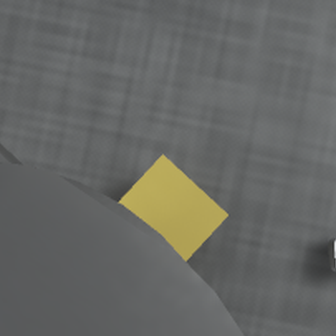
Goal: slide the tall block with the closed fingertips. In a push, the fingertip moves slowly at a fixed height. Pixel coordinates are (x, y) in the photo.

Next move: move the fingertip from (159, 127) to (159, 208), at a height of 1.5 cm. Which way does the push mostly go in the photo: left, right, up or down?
down

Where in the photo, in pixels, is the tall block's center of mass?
(161, 220)

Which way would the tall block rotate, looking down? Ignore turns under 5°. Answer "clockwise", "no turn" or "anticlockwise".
no turn
